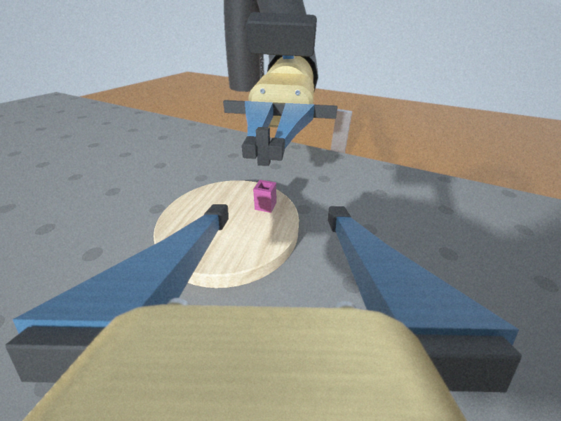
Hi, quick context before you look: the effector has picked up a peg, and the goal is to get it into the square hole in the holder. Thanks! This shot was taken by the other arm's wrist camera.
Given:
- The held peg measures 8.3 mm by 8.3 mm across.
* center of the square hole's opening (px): (265, 185)
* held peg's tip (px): (264, 163)
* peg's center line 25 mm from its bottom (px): (262, 128)
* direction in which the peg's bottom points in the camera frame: [0.00, 0.86, 0.51]
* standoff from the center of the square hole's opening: 20 mm
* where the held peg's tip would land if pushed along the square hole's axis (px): (265, 187)
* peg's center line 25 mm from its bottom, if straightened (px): (263, 130)

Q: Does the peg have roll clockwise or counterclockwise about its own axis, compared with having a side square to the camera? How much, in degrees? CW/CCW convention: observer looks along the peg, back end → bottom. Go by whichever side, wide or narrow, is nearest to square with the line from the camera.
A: Unclear from this view: somewhere between 25 deg clockwise and 16 deg counterclockwise. I'd look again from closer, or from another side.

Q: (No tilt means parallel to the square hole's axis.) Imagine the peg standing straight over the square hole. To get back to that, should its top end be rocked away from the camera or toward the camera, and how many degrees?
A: Toward the camera, 8 degrees.

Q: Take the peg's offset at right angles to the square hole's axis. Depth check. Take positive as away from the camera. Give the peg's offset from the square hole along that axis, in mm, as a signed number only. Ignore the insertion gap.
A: -2

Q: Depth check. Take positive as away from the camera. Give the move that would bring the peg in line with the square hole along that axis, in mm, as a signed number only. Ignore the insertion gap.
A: +2

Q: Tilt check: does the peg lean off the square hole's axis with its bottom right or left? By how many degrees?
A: 0 deg

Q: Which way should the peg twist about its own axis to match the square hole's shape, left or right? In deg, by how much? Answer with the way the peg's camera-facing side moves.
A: Can't tell exactly from this view: somewhere between 32 deg left and 9 deg right. I'd look again from closer, or from another side.
